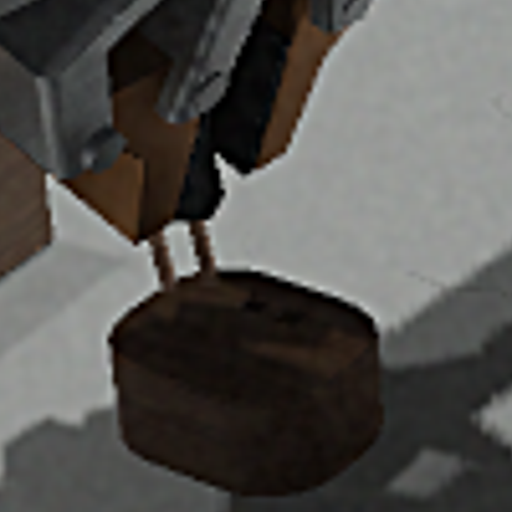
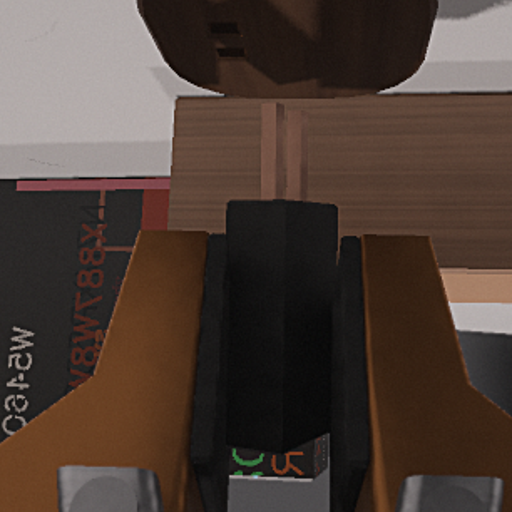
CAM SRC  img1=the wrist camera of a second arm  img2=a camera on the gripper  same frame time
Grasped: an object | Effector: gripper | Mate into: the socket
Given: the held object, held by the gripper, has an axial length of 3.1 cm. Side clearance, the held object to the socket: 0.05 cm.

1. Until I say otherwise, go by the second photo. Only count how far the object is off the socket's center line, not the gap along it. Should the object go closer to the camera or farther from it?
Closer

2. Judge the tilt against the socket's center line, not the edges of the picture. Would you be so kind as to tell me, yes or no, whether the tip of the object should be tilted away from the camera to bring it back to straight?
Yes

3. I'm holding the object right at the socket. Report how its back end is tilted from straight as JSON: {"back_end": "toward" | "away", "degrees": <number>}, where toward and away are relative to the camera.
{"back_end": "away", "degrees": 11}

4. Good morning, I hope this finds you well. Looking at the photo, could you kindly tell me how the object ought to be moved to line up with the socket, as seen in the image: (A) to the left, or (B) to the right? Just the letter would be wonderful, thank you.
A
